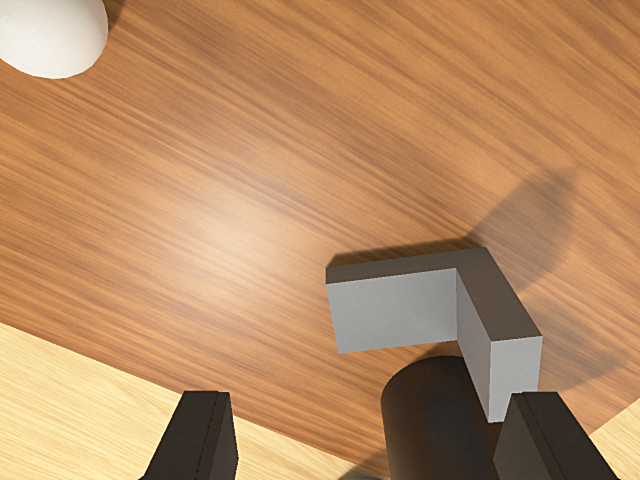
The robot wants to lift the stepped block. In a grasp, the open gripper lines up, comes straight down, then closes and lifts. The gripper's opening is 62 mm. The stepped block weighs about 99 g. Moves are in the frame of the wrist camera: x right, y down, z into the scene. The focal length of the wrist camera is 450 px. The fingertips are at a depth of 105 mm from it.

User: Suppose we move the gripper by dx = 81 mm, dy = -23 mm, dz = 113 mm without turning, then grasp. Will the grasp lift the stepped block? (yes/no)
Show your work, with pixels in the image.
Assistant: Open fingertips: (445, 281) and (574, 281)
Their height above the table: 21 mm
Way in: clear.
The fingers overlap it by 48 mm from their tips.
Width at the pads: 20 mm
Once gripped, the pads press on it head-on.
Weight: about 99 g
Center of mass: (443, 316), 25 mm horizontally from the middle of where it's gripped
The pads can hold that.
Answer: yes

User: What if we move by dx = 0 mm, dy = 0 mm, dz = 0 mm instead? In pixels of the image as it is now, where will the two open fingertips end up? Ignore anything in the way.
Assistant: (234, 425) and (501, 426)

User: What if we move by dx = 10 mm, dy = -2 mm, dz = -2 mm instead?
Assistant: (276, 420) and (546, 421)

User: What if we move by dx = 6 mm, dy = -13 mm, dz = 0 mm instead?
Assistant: (261, 369) and (527, 370)

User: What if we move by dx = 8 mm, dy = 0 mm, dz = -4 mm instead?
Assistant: (267, 431) and (543, 432)

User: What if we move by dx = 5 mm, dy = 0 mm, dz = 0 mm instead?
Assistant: (256, 425) and (522, 426)

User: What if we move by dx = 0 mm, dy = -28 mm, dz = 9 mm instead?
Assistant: (241, 299) and (486, 299)
